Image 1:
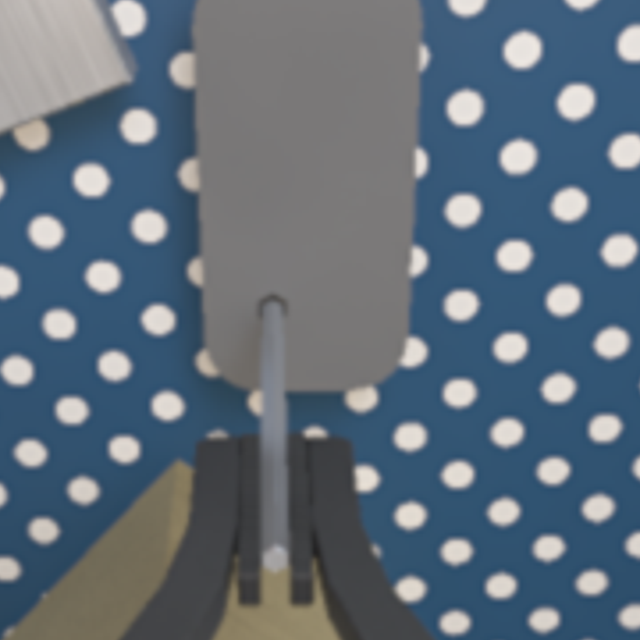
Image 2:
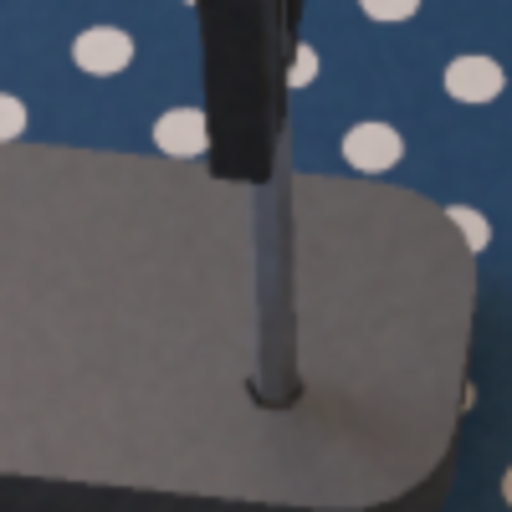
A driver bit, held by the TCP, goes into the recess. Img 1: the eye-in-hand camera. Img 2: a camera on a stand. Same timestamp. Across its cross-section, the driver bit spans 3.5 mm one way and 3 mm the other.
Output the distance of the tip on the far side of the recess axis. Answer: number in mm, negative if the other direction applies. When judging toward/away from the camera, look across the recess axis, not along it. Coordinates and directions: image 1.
0.0

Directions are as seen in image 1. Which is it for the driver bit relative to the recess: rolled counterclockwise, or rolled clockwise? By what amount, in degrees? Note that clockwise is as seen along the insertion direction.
Unclear from this view: probably between 8° clockwise and 24° counterclockwise. I'd look again from closer, or from another side.
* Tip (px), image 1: [272, 309]
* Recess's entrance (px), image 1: [272, 309]
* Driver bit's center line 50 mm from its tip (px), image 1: [274, 504]
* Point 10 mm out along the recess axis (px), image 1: [272, 340]
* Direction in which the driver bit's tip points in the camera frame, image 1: [0.02, -0.46, 0.89]
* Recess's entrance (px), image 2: [275, 387]
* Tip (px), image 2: [275, 386]
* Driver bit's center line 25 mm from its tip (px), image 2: [268, 198]
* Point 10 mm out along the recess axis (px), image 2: [272, 315]
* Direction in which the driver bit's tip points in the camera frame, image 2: [-0.04, 0.59, 0.80]
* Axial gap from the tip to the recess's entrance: 0.1 mm
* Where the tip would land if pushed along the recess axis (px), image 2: [275, 387]
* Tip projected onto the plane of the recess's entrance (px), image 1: [272, 309]
